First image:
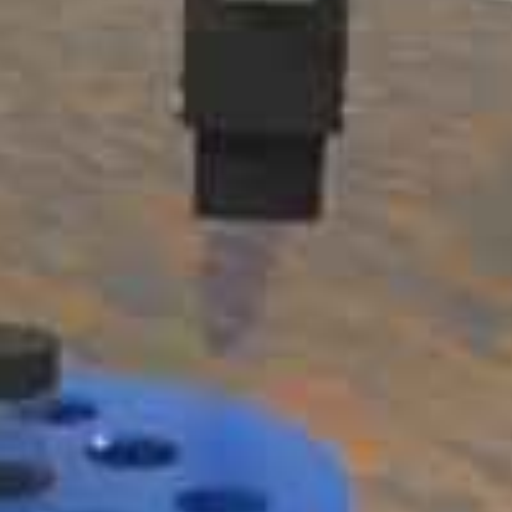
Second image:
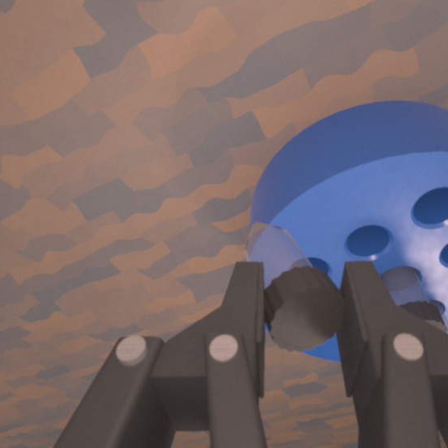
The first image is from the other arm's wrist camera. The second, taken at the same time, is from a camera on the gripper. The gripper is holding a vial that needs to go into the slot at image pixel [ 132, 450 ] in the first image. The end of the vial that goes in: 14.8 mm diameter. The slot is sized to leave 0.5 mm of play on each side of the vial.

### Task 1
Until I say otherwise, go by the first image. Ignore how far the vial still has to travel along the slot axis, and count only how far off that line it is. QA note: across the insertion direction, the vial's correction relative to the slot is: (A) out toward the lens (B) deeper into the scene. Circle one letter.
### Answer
A
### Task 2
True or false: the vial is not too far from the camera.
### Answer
False
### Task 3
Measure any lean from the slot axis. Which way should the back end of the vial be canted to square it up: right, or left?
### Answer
It should be canted left.
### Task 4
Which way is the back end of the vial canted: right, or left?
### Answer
It's canted right.
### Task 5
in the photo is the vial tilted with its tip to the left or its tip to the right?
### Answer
left
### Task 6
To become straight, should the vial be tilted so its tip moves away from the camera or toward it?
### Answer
It should be tilted so its tip moves toward the camera.
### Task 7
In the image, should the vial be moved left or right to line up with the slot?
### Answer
Left
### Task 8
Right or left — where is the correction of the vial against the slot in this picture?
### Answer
Left
